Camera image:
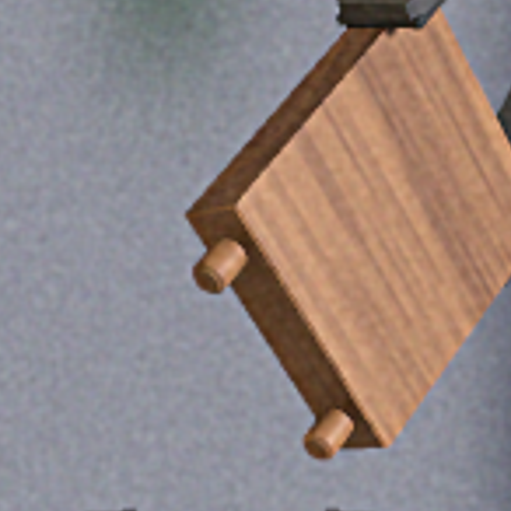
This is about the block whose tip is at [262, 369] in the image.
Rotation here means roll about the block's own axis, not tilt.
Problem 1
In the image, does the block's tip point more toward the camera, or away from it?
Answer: Toward
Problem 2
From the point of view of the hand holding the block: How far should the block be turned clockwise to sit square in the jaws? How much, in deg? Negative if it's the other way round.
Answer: -15.5
